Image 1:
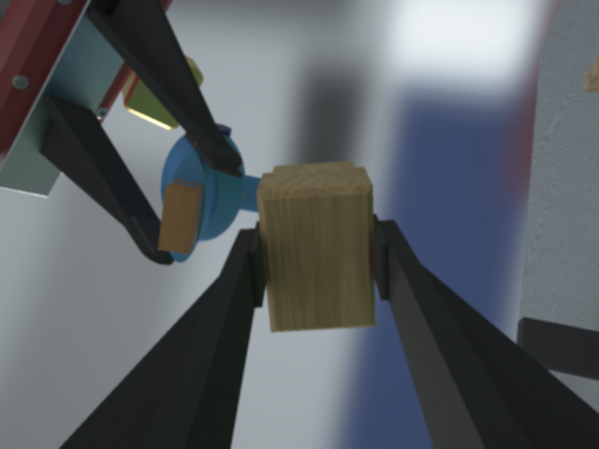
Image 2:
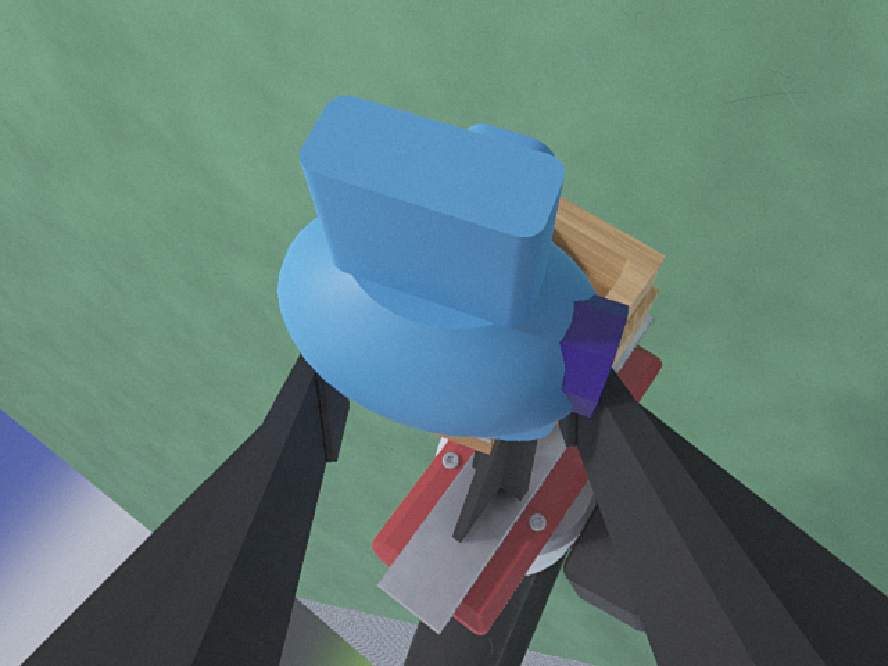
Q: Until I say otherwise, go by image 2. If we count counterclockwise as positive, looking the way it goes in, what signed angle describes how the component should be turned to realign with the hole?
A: -15°
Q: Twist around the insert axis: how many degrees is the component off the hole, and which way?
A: 15°, counterclockwise
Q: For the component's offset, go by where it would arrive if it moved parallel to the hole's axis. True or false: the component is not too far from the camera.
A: True
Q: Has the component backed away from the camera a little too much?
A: No
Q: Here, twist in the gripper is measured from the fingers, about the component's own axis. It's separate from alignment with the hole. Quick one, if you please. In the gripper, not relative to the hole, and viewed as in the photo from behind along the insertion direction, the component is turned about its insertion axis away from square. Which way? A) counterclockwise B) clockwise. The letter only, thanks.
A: B
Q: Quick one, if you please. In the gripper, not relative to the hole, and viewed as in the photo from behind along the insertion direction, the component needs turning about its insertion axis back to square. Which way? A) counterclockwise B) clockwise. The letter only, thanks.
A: A
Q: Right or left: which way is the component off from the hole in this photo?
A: It's off to the left.
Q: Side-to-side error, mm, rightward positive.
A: -15.6 mm
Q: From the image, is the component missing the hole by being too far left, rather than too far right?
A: Yes
